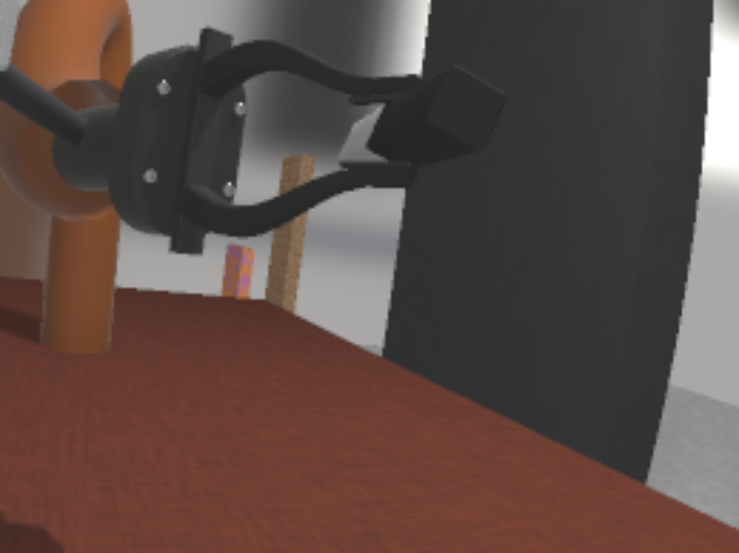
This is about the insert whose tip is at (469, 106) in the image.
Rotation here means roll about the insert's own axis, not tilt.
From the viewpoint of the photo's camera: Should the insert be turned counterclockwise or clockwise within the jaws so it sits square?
counterclockwise

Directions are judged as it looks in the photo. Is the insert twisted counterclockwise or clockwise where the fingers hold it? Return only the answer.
clockwise

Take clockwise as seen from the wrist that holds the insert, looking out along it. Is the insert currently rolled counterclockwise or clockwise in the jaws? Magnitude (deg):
counterclockwise, 18°
